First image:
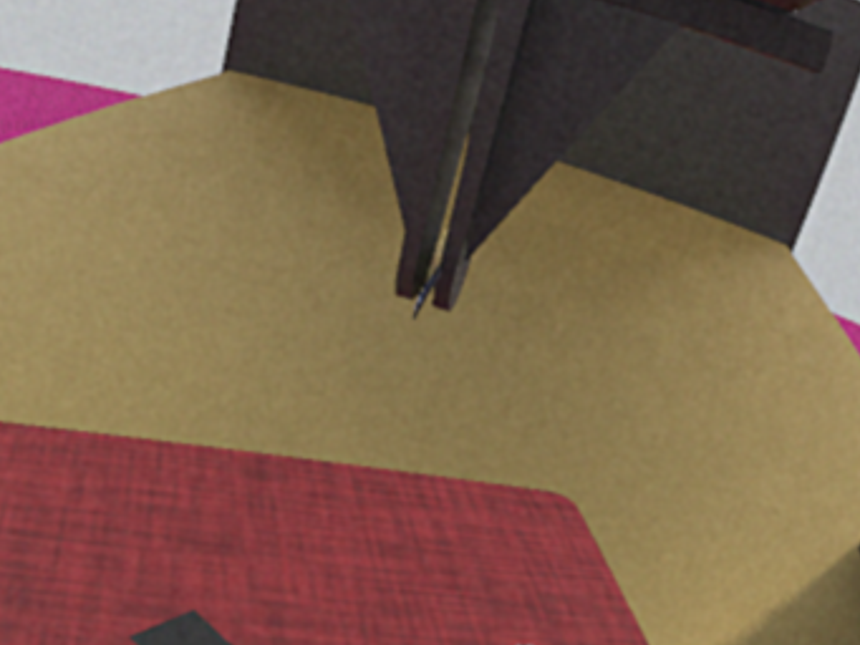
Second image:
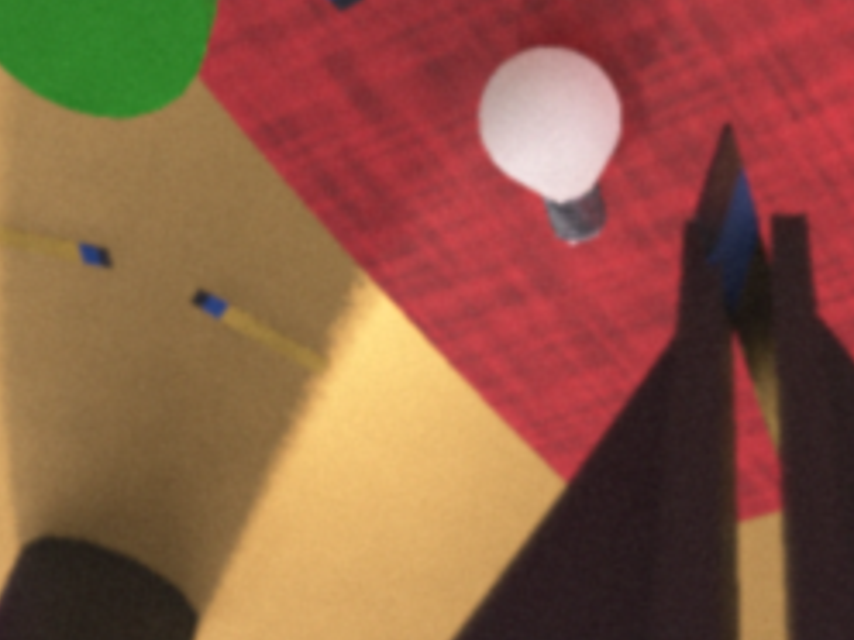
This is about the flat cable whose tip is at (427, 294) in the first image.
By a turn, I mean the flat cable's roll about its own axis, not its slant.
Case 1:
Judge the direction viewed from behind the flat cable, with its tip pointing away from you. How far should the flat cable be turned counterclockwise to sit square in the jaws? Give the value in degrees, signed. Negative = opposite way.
-15
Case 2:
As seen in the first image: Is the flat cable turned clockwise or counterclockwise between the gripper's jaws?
clockwise
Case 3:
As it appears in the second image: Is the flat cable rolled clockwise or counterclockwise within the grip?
clockwise
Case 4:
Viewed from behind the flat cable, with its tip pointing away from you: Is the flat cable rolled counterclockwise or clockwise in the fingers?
counterclockwise
